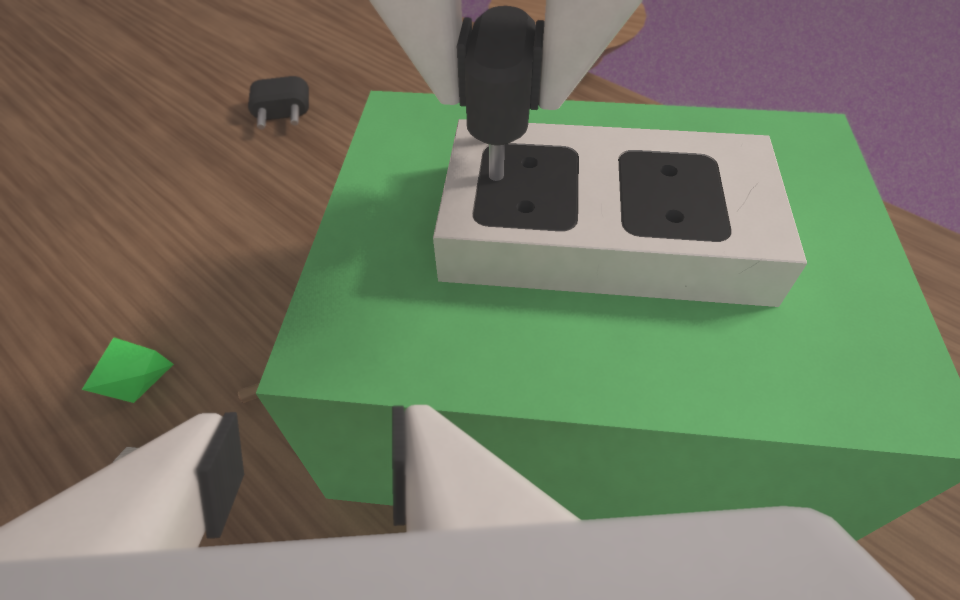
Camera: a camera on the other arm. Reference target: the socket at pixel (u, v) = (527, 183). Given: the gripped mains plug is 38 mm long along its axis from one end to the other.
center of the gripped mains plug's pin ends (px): (499, 156)
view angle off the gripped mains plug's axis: 51°
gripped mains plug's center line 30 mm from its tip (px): (501, 64)
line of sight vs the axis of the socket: 48°
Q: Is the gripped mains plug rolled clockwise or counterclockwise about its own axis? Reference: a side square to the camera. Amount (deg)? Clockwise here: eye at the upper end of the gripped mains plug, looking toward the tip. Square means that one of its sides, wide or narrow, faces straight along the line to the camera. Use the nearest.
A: clockwise, 4°
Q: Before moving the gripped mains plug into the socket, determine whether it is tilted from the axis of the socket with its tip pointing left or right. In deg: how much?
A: left, 1°
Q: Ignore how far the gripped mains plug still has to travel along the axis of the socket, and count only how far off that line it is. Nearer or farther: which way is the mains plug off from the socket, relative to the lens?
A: Farther
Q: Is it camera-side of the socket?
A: No.
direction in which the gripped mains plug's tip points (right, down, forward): [0.01, 0.61, 0.79]
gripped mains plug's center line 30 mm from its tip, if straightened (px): (500, 64)
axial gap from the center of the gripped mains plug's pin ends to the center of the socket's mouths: 0.2 mm
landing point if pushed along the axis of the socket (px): (499, 156)
